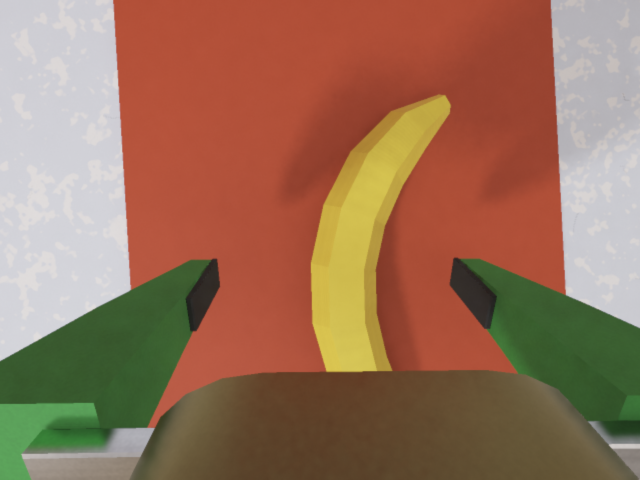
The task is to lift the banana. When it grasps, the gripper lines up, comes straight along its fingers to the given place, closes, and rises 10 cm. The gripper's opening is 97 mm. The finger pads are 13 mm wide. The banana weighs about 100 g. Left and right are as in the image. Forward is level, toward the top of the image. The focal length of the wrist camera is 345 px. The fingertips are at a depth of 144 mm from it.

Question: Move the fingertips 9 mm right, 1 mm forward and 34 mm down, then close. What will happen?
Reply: It's held firmly, and lifts cleanly.
